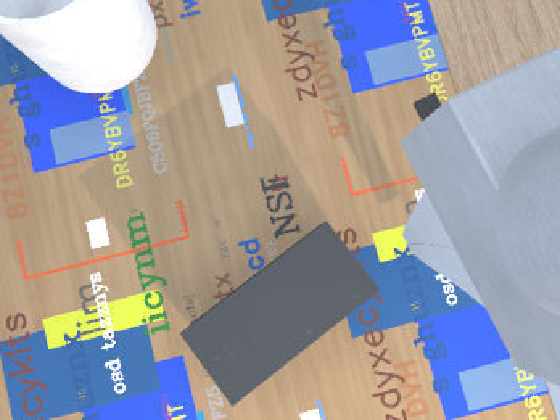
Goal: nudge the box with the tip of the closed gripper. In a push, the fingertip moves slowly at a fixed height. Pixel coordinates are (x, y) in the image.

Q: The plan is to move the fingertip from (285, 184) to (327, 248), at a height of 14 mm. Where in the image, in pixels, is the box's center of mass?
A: (279, 307)

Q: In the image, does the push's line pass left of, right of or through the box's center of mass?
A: Right of it

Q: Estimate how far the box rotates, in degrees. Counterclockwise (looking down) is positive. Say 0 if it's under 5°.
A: -23
